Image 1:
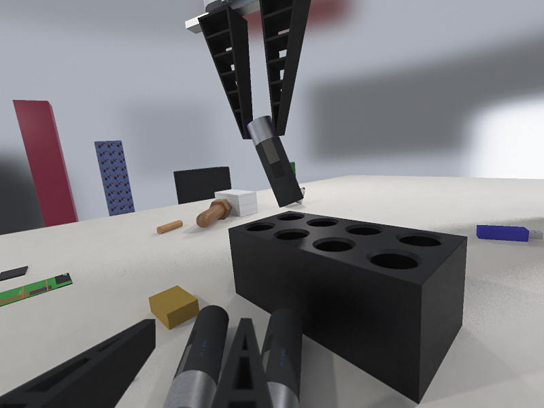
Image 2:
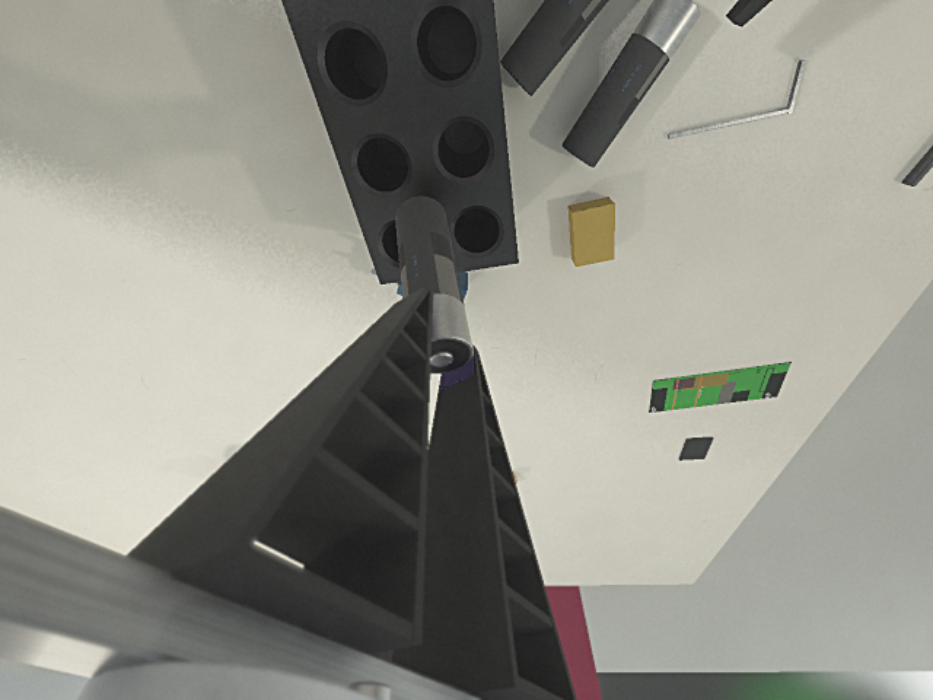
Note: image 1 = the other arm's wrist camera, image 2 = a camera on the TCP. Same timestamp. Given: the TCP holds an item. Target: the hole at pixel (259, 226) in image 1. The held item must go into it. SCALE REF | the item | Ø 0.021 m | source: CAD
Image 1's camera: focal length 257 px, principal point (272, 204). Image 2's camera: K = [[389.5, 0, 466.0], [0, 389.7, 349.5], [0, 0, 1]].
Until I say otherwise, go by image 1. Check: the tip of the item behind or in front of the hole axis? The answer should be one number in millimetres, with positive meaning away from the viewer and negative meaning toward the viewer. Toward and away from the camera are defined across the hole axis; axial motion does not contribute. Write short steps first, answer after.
Image 1: tip at (291, 203), hole at (259, 226)
Image 2: tip at (420, 218), hole at (476, 233)
Let g be the gap along the axis, d the offset away from image 1's camera, and s the offset to the right in image 1
s ≈ 27.1 mm
In image 1 it looks 16.0 mm out along the axis: 0.96 g + 0.27 d - 0.02 s = 16.0
In image 2 it looks -7.2 mm out along the axis: 0.37 g + 0.76 d - 0.53 s = -7.2
Solving: g = 16.9 mm, d = 1.2 mm
Answer: 1.2
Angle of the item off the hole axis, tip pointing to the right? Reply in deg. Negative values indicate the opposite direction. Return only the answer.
17
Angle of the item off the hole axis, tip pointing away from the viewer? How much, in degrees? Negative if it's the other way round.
-10
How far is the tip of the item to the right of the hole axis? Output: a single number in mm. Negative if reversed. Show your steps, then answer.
Tip at (291, 203), hole at (259, 226)
Gap along the axis ≈ 16.7 mm
Pushed straight in, it lands at (293, 223)
Its miss has a component of 33.5 px to the right
Scale that way ≈ 1.24 px/mm
Offset = 33.5 / 1.24 = 27.0 mm
Answer: 27.0
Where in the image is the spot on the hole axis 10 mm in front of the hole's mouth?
(258, 214)
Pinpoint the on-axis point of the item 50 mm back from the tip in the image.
(268, 145)
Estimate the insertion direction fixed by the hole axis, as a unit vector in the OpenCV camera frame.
[0.08, 0.98, 0.19]
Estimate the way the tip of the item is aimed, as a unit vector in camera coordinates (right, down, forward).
[0.38, 0.93, 0.00]
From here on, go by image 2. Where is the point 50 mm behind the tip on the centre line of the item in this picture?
(434, 309)
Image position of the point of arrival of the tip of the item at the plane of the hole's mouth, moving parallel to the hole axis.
(424, 205)
